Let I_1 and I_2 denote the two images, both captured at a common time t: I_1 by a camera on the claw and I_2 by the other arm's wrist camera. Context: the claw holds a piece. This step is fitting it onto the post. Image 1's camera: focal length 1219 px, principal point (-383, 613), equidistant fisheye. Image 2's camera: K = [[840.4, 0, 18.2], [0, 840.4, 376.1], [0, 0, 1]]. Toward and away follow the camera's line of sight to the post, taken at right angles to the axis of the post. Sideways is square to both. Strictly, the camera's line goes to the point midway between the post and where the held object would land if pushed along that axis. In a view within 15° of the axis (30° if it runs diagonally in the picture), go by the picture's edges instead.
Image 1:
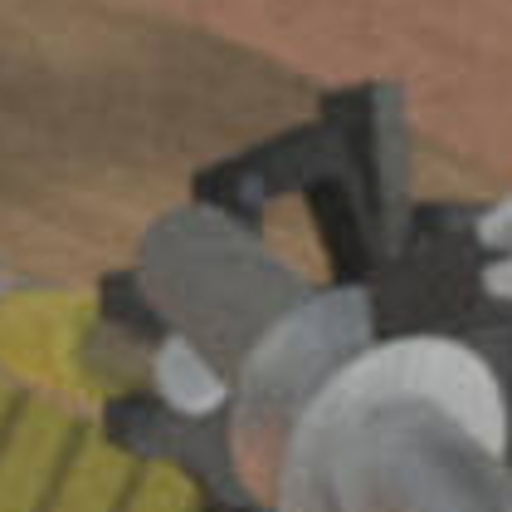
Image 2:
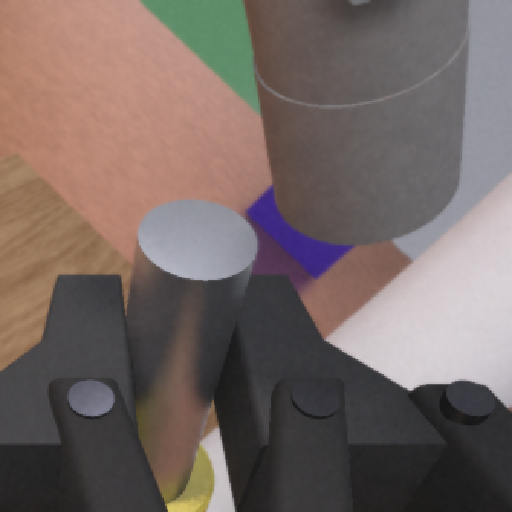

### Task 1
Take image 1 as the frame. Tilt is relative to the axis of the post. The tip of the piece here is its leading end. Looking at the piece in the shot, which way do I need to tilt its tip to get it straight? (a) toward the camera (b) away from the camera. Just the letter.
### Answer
b
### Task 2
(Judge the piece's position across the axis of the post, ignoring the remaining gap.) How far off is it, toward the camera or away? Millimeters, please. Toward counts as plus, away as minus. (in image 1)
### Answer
+4.4 mm
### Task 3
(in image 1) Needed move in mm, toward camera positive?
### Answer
-4.4 mm
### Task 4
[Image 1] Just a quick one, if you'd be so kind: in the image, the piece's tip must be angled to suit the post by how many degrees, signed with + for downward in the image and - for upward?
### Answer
+19.8°
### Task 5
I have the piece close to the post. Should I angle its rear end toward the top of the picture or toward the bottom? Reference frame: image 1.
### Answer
Top
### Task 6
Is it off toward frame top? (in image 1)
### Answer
Yes
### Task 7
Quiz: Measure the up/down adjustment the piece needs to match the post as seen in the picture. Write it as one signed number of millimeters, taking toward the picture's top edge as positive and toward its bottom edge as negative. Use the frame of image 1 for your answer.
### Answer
-15.2 mm
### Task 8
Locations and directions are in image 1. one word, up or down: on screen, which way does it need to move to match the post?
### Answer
down
